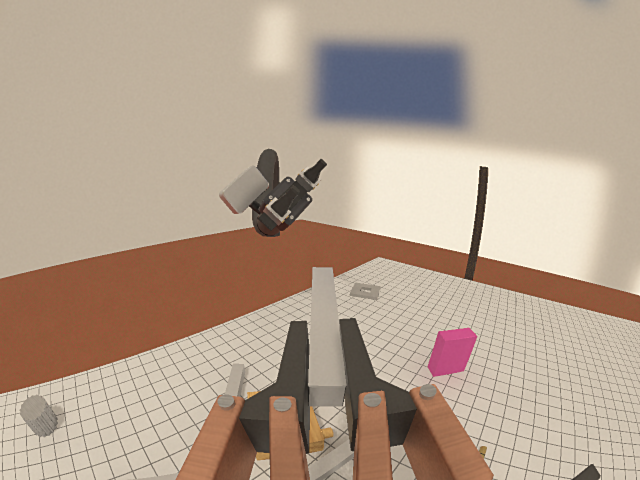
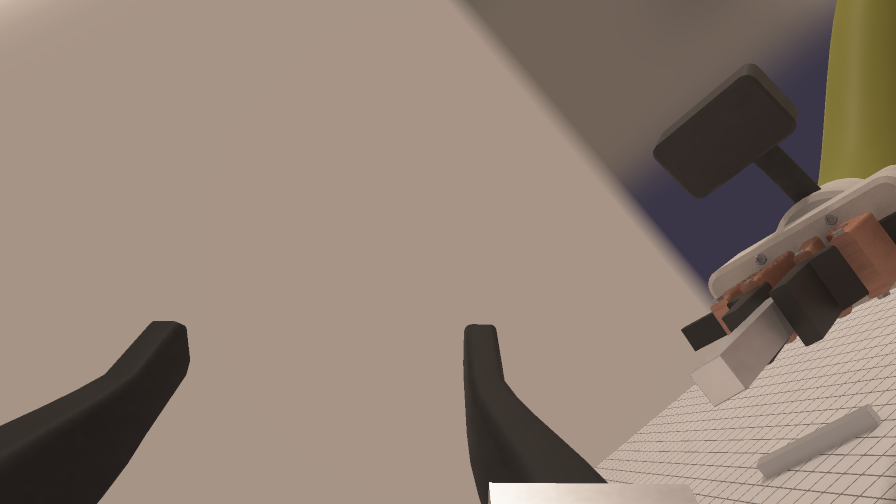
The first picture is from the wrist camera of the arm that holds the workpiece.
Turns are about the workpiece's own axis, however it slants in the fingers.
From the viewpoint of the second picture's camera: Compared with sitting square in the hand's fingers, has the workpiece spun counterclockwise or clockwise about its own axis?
counterclockwise
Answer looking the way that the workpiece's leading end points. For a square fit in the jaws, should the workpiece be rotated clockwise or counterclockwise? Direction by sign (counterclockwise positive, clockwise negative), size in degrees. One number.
5
